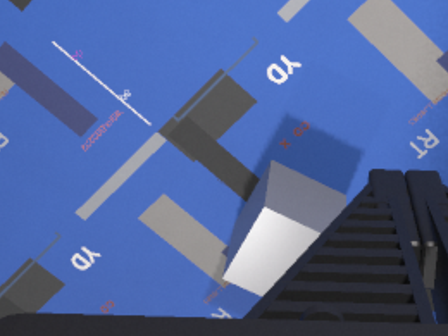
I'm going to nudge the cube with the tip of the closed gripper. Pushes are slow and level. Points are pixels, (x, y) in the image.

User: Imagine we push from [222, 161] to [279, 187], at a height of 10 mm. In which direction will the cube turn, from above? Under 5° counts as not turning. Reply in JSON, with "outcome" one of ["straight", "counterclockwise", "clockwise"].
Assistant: {"outcome": "clockwise"}
